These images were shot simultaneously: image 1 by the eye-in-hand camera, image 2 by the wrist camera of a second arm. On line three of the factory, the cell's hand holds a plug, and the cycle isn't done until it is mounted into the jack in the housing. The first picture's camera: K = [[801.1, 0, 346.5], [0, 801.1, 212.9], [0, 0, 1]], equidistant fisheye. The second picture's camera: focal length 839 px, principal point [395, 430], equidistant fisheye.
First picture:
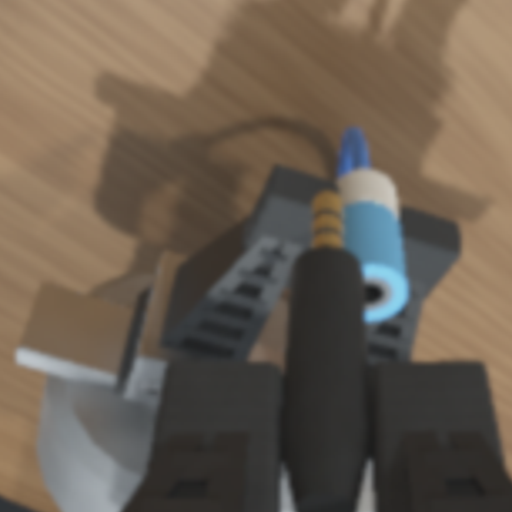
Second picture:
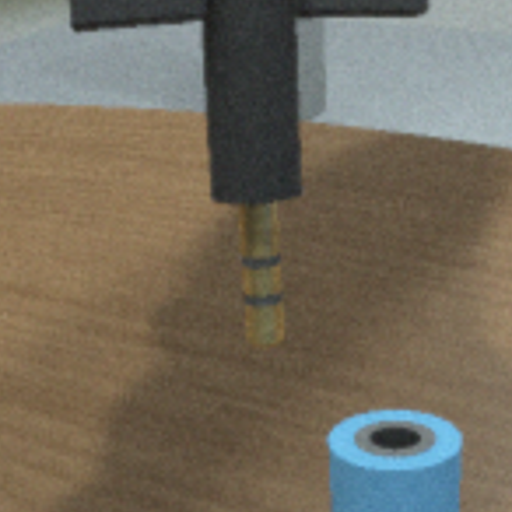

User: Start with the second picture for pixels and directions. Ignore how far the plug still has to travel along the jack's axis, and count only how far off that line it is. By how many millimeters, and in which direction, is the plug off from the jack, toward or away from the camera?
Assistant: 15.5 mm away from the camera

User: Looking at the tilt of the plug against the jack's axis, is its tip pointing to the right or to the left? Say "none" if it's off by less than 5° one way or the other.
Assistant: none

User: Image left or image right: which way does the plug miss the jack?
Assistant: Image left

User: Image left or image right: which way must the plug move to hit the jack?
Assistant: Image right
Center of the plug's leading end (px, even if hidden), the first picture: [327, 200]
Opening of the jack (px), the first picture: [369, 293]
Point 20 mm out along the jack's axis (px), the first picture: [377, 403]
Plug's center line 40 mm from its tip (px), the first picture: [325, 468]
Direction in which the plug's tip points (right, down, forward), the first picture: [-0.01, -0.59, 0.81]
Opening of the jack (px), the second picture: [395, 438]
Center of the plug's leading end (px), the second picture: [266, 343]
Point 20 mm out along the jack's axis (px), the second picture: [395, 182]
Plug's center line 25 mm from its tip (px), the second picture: [250, 72]
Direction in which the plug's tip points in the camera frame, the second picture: [0.01, 0.90, 0.44]
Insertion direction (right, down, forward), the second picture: [0.00, 0.90, 0.44]
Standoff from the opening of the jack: 2.6 mm
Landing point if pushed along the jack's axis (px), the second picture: [268, 369]
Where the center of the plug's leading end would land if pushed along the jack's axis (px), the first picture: [327, 188]
